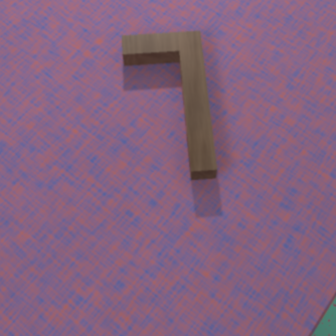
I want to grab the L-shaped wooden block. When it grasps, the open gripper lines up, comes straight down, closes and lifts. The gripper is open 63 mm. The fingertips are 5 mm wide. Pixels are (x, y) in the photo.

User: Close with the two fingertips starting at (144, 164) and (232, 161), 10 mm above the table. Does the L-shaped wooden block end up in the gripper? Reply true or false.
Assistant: true
